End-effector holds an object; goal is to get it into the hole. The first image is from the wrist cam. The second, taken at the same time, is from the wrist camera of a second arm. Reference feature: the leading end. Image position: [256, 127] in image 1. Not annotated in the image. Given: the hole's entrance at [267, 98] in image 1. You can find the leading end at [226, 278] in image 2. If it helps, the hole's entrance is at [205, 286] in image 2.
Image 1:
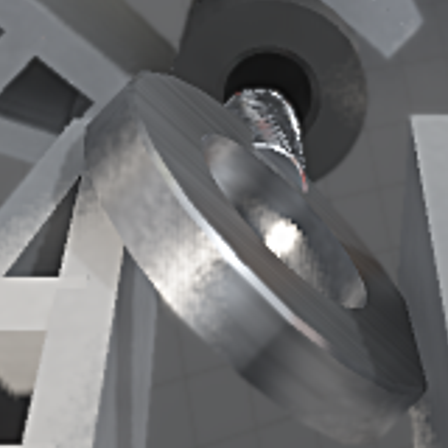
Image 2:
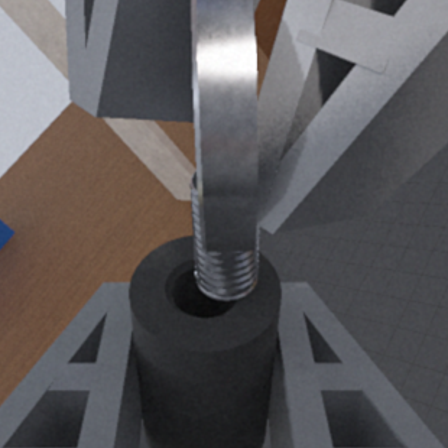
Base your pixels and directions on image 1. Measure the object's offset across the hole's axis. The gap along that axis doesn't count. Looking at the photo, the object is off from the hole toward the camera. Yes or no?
No
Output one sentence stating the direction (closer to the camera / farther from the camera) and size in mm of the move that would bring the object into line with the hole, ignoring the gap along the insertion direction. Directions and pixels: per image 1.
Move it 2.1 mm closer to the camera.
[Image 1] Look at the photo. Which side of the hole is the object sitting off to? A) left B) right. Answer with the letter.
A
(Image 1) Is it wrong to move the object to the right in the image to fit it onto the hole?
No
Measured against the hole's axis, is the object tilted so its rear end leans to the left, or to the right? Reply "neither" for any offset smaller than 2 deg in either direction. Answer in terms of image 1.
neither
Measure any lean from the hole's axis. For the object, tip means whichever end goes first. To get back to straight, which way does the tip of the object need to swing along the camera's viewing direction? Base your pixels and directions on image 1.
Toward the camera
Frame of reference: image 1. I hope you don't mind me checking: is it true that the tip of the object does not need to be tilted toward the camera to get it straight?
No
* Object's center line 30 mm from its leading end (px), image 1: [265, 338]
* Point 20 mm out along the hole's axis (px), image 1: [267, 216]
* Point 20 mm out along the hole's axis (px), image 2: [205, 103]
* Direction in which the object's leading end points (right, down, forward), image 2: [0.04, 0.81, 0.58]
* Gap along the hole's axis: 0.3 mm
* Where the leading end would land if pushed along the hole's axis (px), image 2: [226, 280]
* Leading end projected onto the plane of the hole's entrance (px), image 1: [256, 126]
